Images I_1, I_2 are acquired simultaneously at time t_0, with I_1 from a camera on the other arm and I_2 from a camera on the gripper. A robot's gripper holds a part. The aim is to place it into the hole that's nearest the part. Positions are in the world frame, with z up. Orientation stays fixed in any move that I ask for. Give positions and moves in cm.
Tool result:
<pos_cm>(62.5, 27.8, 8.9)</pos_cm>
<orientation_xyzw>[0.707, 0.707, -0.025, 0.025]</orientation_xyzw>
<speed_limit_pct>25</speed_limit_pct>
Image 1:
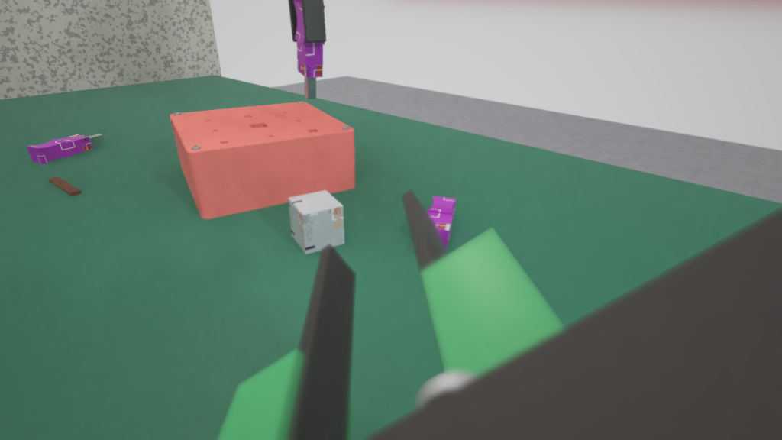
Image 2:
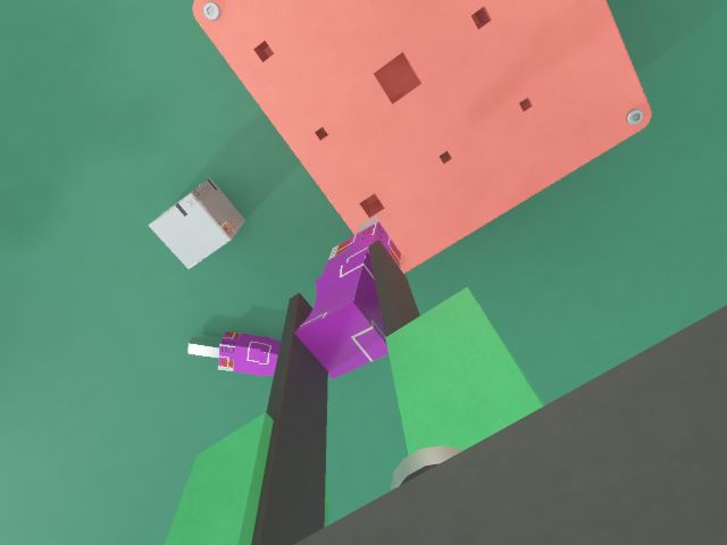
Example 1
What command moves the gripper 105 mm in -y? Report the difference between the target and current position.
(0.0, -10.5, 0.0)
